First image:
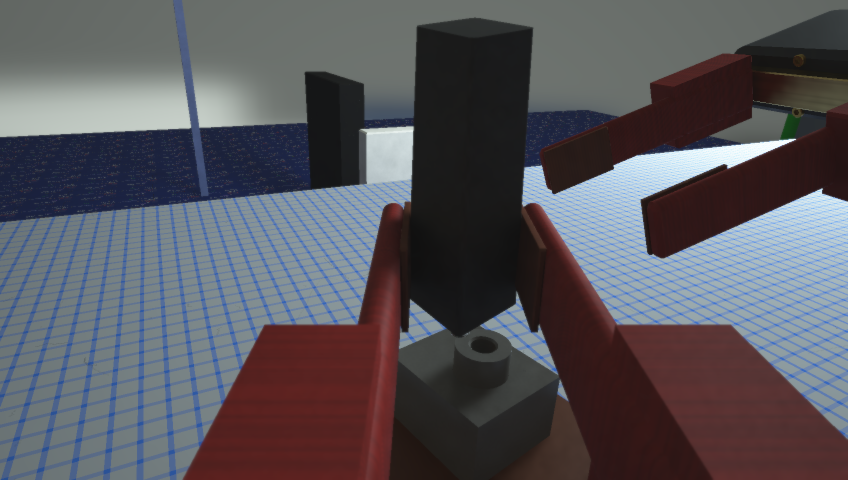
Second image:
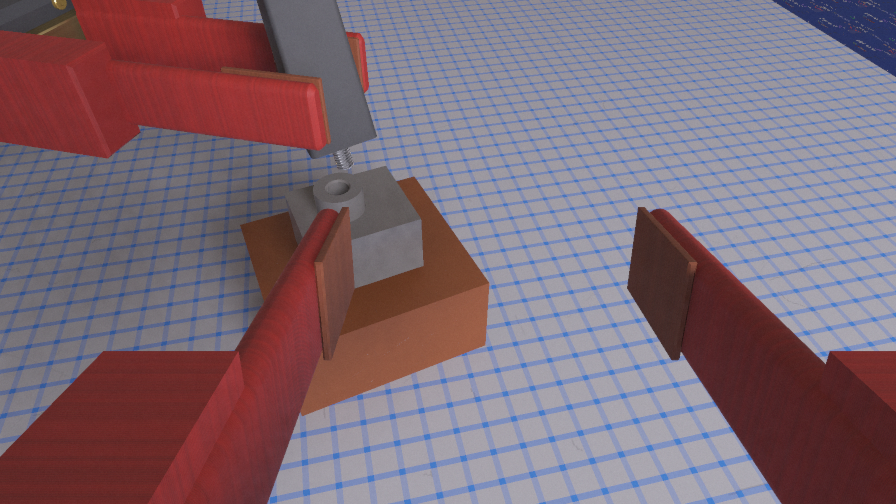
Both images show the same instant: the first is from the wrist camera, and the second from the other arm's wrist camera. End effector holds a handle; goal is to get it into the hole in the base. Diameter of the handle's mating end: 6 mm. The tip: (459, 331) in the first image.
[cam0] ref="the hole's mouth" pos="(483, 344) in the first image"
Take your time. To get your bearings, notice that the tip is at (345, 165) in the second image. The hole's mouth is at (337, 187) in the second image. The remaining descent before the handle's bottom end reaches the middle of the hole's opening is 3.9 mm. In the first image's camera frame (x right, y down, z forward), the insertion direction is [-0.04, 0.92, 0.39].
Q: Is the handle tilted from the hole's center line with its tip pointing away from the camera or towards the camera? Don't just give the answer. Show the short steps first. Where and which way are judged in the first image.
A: If it were straight, the handle would be seen about 57° from end-on
It's seen about 48° from end-on
Its back end leans 57 - 48 = 9° towards the camera, so its tip points away from the camera
=> Away

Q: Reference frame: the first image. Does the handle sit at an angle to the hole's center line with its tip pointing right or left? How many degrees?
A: 1 degree right
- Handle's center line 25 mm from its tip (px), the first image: (463, 257)
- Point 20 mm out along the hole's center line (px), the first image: (489, 282)
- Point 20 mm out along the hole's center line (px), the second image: (328, 135)
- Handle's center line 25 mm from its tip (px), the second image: (324, 96)
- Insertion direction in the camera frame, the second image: [0.01, 0.72, 0.70]
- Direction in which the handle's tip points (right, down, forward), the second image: [0.15, 0.76, 0.63]
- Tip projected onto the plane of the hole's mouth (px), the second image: (347, 175)
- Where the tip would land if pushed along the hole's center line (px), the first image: (458, 342)
